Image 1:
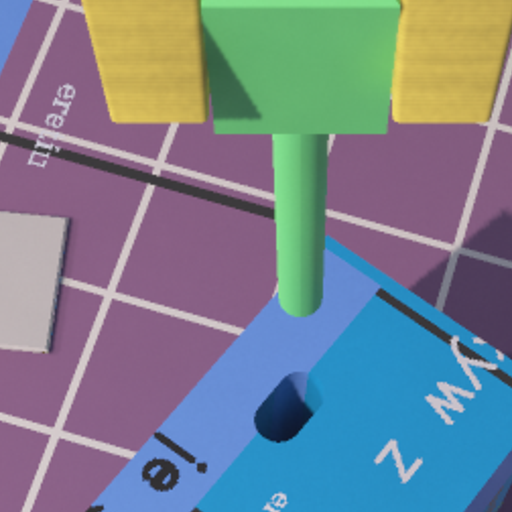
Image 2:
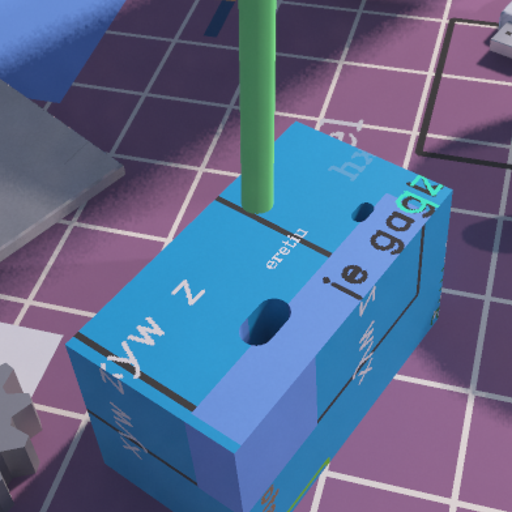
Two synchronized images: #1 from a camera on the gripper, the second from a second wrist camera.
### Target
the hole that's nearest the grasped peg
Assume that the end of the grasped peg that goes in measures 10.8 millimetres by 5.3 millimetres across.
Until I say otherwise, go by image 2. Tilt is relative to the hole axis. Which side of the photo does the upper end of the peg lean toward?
The right.
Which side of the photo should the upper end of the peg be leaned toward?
The left.
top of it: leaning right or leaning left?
right
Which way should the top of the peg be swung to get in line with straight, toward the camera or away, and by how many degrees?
Toward the camera, 7°
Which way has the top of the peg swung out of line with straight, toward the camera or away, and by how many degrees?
Away from the camera, 7°
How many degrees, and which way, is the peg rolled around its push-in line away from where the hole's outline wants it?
37° counterclockwise.
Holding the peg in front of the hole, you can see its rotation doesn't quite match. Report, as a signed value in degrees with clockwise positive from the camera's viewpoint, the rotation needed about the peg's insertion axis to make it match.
+37 degrees
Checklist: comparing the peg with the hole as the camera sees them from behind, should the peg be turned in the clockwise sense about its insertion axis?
Yes
